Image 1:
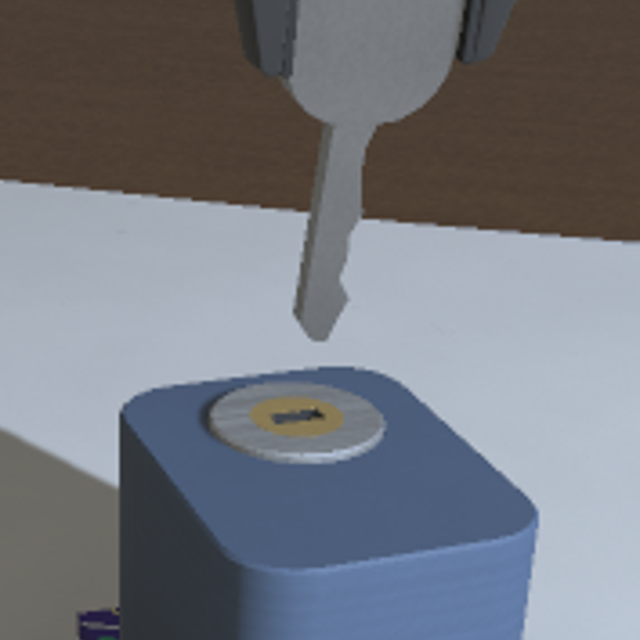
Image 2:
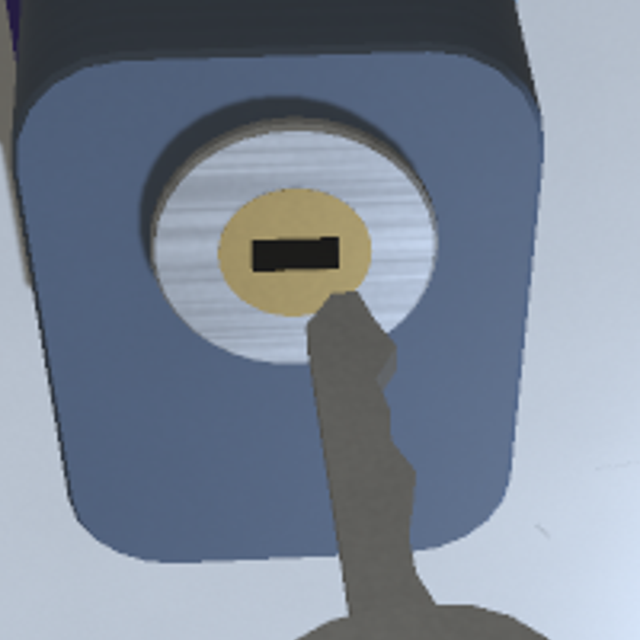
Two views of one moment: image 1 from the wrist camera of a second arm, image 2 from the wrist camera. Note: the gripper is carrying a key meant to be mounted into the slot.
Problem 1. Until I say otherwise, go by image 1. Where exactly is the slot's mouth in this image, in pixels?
[296, 416]
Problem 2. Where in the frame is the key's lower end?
[316, 336]
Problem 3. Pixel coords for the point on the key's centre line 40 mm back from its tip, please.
[367, 42]
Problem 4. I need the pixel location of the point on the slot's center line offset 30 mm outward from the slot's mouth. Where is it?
[309, 201]
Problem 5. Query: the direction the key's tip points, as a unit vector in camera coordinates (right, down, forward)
[-0.13, 0.79, 0.60]
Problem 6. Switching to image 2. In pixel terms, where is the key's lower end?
[344, 304]
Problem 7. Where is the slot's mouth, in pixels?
[295, 254]
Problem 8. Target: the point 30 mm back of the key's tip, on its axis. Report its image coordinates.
[399, 618]
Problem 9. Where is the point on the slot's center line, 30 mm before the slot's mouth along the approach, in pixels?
[317, 513]
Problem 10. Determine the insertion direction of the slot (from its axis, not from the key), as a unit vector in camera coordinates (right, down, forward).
[-0.08, -0.80, 0.60]
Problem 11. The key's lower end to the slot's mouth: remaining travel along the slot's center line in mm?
10.1 mm
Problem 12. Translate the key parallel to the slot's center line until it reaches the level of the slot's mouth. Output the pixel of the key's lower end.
[336, 224]
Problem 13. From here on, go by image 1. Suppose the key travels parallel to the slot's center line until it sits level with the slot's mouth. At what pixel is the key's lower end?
[312, 405]
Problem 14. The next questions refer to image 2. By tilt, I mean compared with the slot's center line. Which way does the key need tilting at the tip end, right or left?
Right
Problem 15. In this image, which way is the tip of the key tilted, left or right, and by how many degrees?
Left, 2.8 degrees
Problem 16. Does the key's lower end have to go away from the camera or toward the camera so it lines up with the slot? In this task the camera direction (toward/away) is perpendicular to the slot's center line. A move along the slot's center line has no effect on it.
Away
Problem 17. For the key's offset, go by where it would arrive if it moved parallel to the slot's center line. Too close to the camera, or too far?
Too close.
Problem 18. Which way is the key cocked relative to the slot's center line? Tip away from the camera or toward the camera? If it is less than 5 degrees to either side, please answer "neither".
Toward
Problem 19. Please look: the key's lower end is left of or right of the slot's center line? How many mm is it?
Right, 3.6 mm
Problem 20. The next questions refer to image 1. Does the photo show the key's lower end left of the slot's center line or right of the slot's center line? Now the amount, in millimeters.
Right, 2.0 mm
